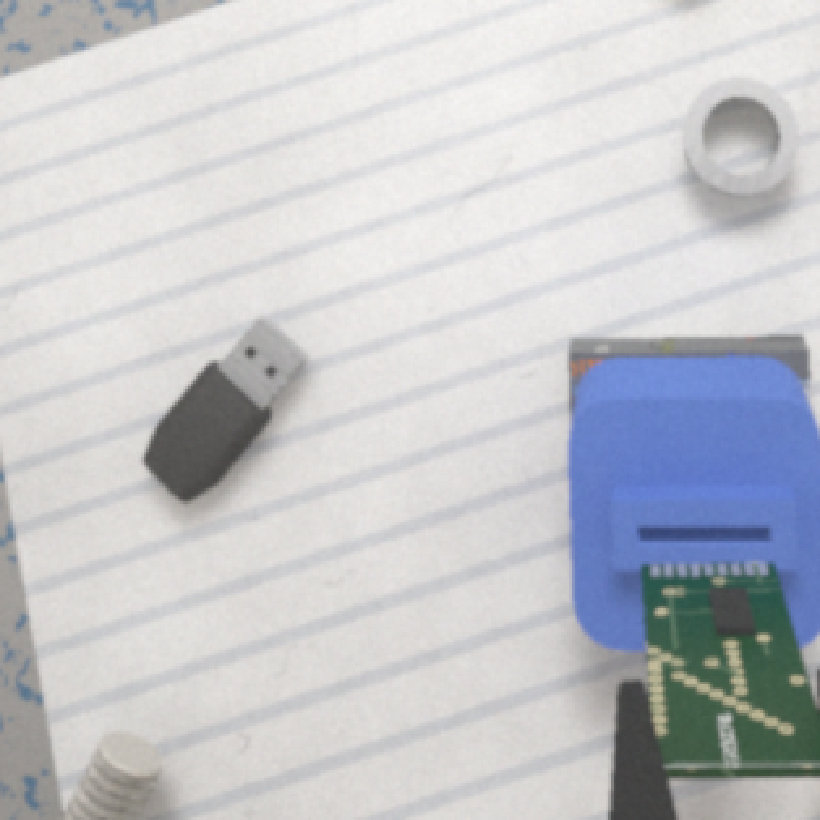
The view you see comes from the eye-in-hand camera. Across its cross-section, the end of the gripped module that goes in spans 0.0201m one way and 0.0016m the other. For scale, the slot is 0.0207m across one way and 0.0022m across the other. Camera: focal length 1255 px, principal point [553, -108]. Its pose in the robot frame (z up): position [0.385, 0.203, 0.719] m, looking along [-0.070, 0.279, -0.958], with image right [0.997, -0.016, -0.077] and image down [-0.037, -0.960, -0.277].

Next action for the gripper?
It's lined up and straight, so push it straight in.

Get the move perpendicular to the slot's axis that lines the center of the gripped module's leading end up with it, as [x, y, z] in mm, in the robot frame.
[0.0, 0.3, 0.1]

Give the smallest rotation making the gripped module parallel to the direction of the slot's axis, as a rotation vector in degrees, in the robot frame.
[0, -2, 0]

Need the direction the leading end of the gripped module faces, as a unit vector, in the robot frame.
[-0.03, 0.21, -0.98]

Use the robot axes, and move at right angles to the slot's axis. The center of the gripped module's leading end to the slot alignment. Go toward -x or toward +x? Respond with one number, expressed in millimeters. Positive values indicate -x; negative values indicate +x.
0.0

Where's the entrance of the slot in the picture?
[704, 535]

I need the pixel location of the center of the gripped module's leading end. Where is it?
[707, 568]

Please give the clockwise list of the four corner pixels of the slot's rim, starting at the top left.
[638, 528], [769, 528], [770, 542], [639, 543]

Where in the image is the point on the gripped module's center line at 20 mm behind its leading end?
[719, 636]

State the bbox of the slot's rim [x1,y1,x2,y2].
[638, 528, 770, 543]

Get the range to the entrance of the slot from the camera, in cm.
22.6 cm

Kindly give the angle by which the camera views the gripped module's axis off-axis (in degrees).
24.2

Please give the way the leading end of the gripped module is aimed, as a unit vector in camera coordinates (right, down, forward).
[0.04, 0.07, 1.00]

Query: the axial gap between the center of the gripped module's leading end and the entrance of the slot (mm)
10.5

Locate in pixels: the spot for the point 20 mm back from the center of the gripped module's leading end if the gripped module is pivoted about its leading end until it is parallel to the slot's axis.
[715, 636]

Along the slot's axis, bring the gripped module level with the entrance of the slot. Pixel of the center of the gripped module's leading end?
[704, 537]

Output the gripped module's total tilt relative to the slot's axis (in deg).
1.9
